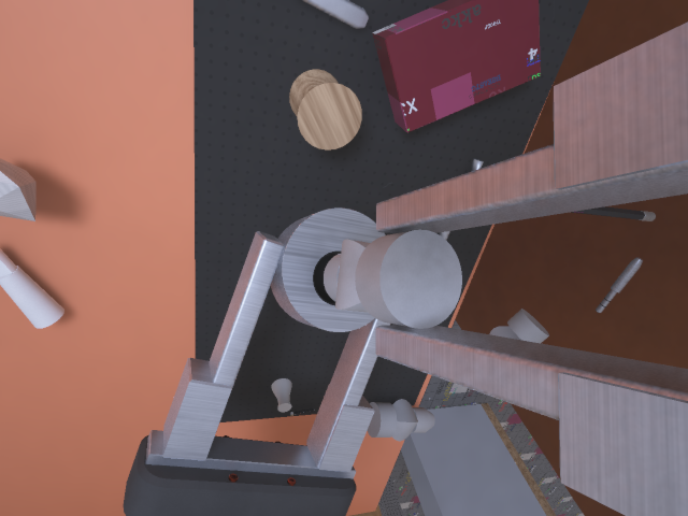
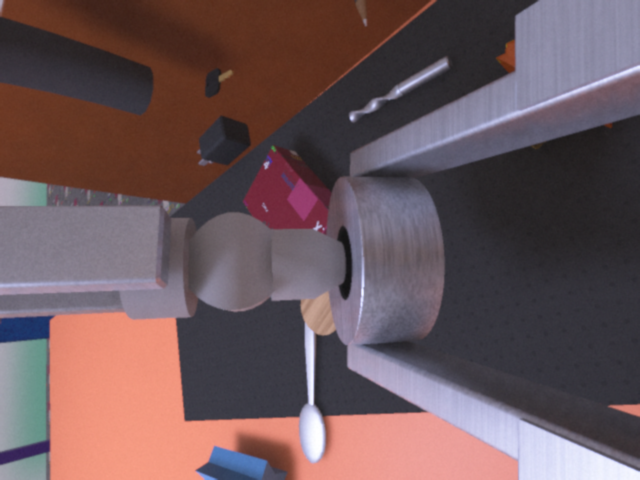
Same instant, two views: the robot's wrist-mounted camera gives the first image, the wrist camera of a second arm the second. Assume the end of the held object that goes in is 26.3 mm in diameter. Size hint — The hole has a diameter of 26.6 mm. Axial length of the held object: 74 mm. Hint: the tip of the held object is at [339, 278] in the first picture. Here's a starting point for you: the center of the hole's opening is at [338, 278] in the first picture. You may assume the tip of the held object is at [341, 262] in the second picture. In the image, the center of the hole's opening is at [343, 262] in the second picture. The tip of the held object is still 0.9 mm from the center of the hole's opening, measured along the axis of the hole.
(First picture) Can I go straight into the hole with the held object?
Yes. It's lined up and straight, so slide it straight in.
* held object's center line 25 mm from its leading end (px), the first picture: [361, 278]
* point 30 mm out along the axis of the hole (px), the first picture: [365, 278]
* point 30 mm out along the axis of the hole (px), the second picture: [264, 264]
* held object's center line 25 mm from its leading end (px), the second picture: [275, 264]
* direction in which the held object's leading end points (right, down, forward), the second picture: [0.99, -0.02, 0.16]
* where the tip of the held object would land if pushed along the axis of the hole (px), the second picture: [343, 262]
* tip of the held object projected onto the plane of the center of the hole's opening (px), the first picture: [338, 278]
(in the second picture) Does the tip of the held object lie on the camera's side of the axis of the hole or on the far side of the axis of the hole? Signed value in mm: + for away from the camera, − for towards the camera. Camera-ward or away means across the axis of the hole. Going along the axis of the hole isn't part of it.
-0.1
